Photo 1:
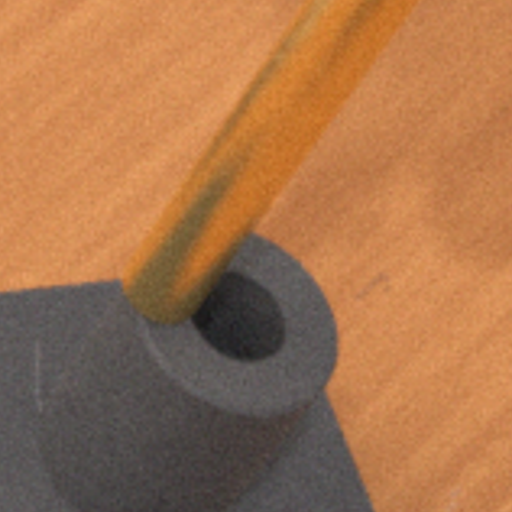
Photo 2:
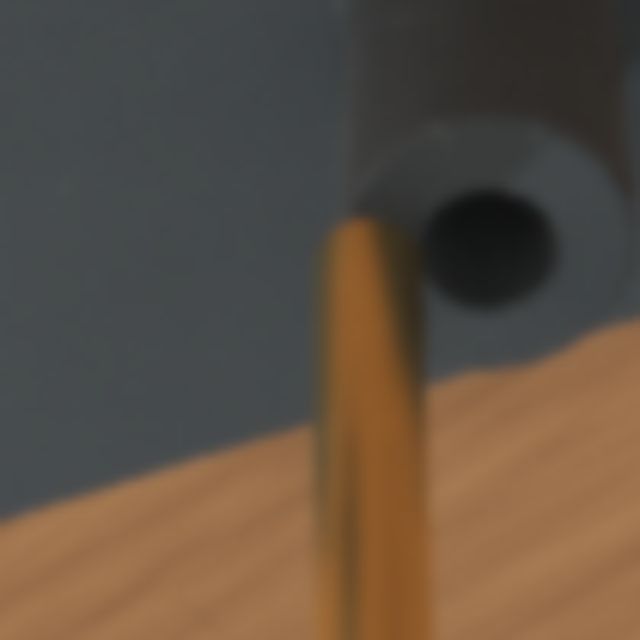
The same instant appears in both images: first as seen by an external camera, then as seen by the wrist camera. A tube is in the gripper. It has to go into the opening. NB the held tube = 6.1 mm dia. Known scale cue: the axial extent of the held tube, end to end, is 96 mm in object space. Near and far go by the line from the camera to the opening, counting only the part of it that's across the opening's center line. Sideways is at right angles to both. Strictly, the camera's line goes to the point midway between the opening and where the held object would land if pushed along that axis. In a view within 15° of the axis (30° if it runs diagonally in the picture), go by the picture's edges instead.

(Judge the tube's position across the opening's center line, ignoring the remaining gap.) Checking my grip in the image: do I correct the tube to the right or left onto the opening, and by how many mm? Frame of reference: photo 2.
Right, 6.6 mm

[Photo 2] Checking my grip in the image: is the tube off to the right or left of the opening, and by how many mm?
Left, 6.6 mm

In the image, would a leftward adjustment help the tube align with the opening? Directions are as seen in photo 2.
No
